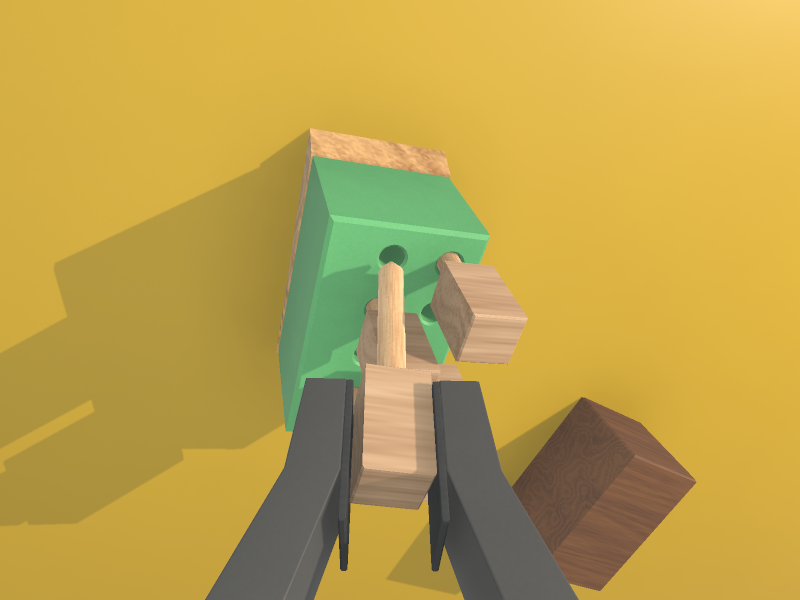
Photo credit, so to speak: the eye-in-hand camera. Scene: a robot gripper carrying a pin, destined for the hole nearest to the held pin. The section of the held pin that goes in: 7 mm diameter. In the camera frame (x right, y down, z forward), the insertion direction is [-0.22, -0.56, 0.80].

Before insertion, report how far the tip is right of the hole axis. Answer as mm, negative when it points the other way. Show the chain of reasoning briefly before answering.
Tip at (391, 263), hole at (392, 258)
Gap along the axis ≈ 3.1 mm
Pushed straight in, it lands at (388, 258)
Its miss has a component of 3.2 px left
Scale that way ≈ 3.48 px/mm
Offset = 3.2 / 3.48 = 0.9 mm
Final answer: -0.9

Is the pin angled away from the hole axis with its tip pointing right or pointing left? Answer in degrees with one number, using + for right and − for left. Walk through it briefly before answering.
Tip at (391, 263)
50 mm back along its center line: (391, 408)
If it were straight, that would be at (439, 381)
The difference has a component of 54.9 px left
At about 4.55 px/mm, that's 54.9 / 4.55 = 12.1 mm
Its back end leans asin(12.1 / 50) = 14° that way, so its tip points right
Final answer: +14

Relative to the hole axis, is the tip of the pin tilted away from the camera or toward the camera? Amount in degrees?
5° toward

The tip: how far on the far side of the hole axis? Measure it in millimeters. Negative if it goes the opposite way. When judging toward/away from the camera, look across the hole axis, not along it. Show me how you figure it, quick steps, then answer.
Tip at (391, 263), hole at (392, 258)
Gap along the axis ≈ 3.1 mm
Pushed straight in, it lands at (388, 258)
Its miss has a component of 2.0 px toward the camera
Scale that way ≈ 2.93 px/mm
Offset = 2.0 / 2.93 = 0.7 mm
Final answer: -0.7
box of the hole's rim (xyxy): [379, 247, 405, 270]
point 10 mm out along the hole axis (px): (400, 276)
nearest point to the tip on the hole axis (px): (394, 264)
